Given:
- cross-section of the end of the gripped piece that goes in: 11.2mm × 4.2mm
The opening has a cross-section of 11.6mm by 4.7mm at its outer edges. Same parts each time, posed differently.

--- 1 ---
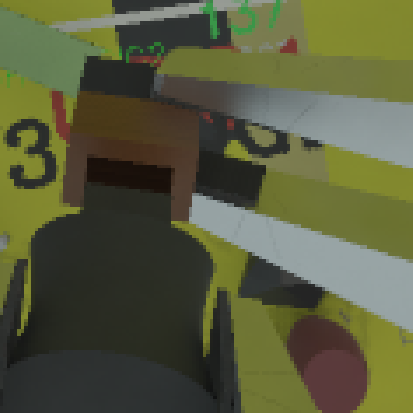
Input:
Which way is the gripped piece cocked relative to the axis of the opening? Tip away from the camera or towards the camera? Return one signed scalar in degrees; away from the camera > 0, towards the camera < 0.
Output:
0
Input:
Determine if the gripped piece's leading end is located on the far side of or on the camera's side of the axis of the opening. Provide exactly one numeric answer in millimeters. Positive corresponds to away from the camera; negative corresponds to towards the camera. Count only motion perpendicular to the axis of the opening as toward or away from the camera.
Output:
0
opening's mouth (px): (129, 177)

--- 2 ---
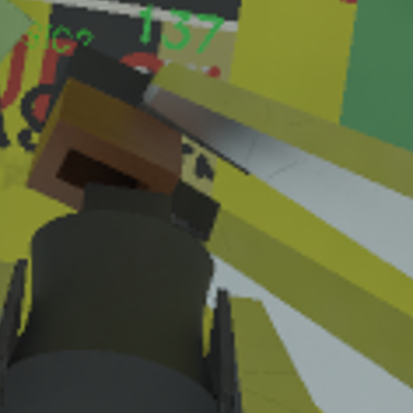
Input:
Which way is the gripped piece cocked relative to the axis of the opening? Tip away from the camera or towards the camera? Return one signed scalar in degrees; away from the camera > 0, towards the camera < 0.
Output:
0
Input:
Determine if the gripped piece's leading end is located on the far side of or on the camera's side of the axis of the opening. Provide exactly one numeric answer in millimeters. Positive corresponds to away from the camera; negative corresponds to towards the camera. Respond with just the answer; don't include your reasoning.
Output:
1
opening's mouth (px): (102, 181)

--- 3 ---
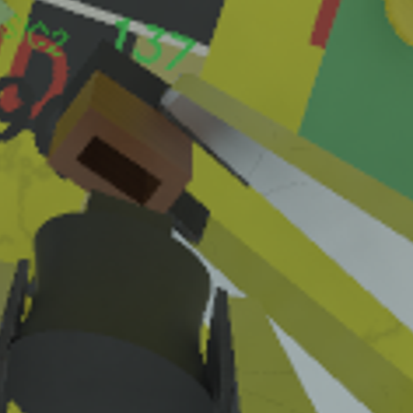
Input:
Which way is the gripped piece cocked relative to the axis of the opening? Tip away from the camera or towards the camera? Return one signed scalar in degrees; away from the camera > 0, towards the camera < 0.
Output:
3
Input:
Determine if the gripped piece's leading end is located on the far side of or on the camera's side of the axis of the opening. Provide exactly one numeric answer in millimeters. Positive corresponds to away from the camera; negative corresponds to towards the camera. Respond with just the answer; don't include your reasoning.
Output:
1
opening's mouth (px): (119, 170)

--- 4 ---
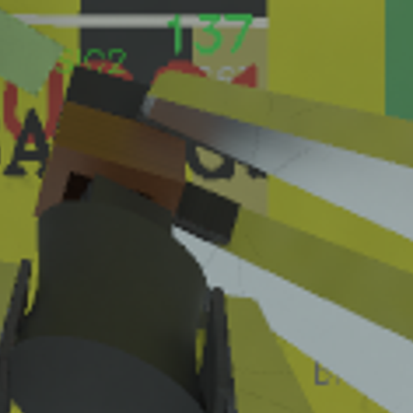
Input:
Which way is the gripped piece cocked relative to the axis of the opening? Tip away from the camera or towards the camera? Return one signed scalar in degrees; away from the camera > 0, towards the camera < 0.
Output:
0
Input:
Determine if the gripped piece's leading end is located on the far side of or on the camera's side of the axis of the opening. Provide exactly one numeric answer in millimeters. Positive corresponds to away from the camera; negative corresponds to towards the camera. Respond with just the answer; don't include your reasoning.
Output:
0
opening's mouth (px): (108, 199)

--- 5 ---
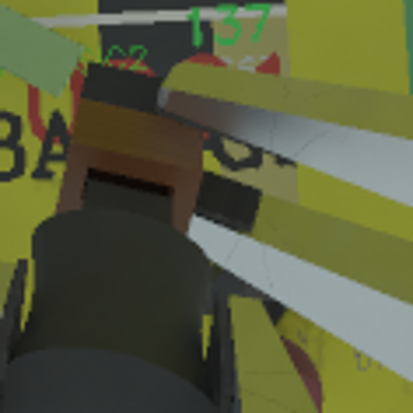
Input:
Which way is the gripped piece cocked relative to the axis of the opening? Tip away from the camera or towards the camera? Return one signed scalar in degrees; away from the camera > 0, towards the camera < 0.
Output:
0
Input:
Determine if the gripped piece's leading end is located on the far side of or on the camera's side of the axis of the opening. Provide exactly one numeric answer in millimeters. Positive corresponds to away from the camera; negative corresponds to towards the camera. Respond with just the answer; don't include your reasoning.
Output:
0
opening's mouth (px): (128, 193)

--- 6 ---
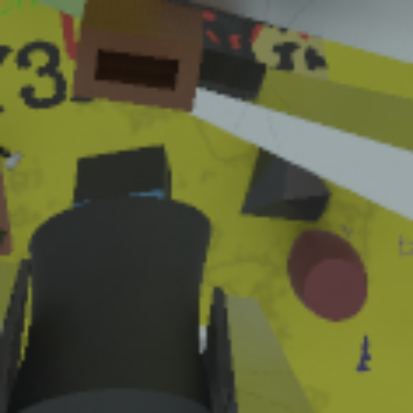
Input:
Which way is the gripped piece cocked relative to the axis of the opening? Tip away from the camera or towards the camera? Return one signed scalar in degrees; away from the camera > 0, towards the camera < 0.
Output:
-9
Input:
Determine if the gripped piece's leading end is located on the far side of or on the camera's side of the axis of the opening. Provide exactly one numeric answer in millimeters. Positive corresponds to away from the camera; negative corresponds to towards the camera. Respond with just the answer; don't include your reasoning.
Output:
4
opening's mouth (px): (136, 69)

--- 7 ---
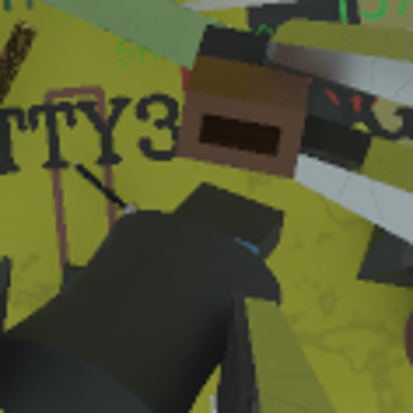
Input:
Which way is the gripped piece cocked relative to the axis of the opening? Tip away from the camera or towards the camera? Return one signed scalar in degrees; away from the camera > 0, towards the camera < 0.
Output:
-4
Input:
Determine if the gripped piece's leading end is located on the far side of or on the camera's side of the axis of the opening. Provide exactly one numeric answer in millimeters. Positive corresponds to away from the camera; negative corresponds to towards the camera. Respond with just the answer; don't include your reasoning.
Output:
-1
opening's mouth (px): (239, 134)

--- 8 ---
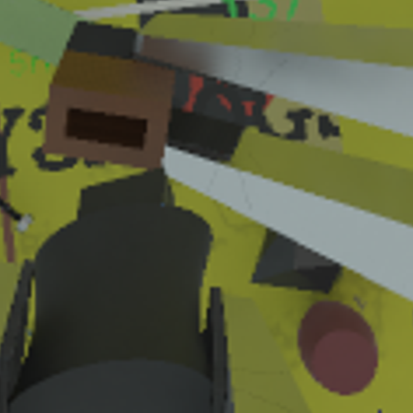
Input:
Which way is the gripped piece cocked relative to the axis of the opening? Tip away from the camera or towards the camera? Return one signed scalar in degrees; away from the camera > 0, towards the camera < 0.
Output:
-3
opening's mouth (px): (105, 128)
